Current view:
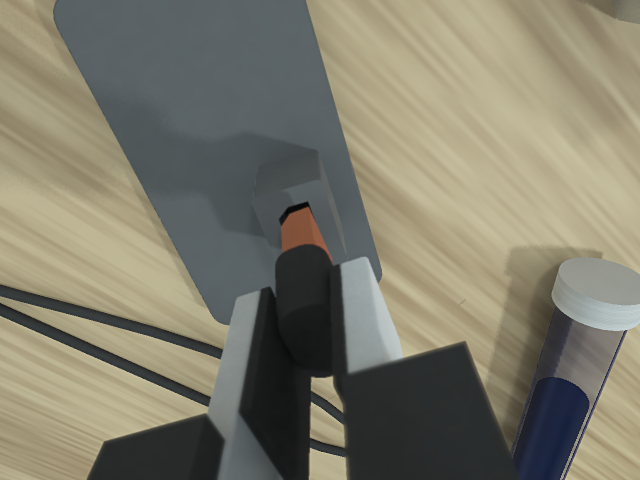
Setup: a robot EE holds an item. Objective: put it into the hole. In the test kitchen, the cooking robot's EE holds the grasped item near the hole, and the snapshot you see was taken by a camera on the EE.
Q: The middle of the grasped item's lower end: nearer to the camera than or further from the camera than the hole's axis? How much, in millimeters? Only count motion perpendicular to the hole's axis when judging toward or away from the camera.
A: Nearer, 1.5 mm
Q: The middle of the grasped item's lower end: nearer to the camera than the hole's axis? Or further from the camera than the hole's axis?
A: Nearer
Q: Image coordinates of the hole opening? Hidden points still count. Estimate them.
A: (301, 233)
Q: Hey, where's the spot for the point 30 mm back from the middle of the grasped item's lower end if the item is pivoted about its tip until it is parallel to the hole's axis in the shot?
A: (307, 313)
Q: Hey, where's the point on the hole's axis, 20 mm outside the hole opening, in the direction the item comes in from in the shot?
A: (302, 276)
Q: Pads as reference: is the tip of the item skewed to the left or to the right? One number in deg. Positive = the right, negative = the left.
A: -4.2
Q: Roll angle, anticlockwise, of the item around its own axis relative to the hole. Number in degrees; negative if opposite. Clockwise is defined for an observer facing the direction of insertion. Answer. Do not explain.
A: +4.2
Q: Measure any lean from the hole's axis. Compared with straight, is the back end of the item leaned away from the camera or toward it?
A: Away from the camera
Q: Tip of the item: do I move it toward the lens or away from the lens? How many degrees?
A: Away from the lens, 1.5°
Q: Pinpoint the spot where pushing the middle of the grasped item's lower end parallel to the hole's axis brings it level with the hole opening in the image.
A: (304, 228)
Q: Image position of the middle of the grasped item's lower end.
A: (305, 238)
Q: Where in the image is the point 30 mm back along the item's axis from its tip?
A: (315, 316)
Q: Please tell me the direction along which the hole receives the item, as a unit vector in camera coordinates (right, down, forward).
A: [-0.04, -0.51, 0.86]
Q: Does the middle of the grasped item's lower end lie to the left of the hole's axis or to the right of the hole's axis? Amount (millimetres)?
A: Right, 0.8 mm
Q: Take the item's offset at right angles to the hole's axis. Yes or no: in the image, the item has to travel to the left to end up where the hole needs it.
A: Yes
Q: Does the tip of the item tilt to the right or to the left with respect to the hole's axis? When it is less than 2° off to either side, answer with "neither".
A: Left
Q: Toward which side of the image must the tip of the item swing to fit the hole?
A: Right
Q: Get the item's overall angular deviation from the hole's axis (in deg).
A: 3.4°
